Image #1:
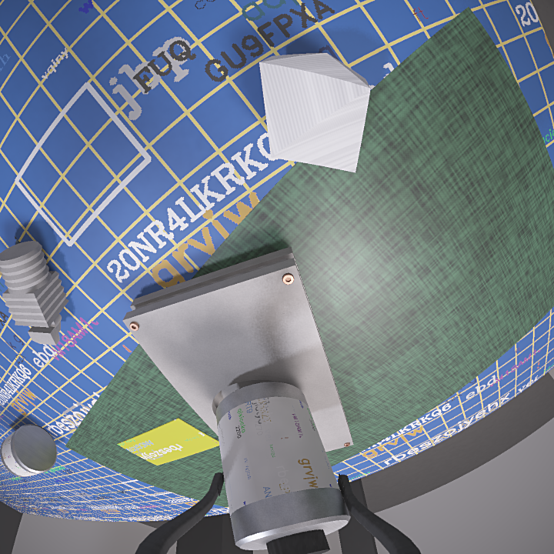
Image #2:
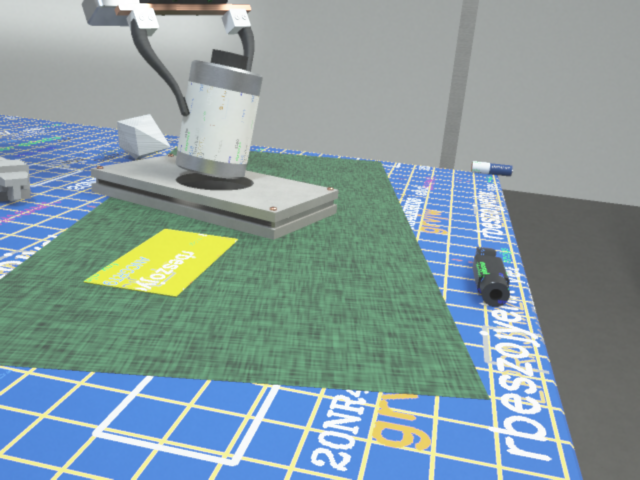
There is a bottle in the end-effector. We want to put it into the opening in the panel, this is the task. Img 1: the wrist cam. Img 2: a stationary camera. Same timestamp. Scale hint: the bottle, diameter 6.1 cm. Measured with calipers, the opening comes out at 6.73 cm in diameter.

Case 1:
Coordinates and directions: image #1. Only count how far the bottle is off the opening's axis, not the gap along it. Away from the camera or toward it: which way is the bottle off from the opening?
toward
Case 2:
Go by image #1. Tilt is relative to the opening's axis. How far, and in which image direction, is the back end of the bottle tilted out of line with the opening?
9° to the right
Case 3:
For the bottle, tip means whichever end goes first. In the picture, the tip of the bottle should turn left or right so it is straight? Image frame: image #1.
right
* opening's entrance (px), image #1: [259, 409]
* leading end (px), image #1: [261, 408]
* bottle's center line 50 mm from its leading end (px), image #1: [277, 474]
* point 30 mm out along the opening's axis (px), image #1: [260, 445]
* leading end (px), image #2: [210, 171]
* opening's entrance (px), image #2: [215, 181]
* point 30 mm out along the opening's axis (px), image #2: [216, 146]
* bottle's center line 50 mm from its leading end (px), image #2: [219, 114]
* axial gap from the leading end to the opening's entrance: 6.4 mm
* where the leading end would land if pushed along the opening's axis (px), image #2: [210, 178]
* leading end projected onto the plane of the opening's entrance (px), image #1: [260, 401]
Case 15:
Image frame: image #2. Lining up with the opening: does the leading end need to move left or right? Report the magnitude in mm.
right, 4.5 mm
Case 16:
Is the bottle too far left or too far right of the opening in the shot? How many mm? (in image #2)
Left, 4.5 mm
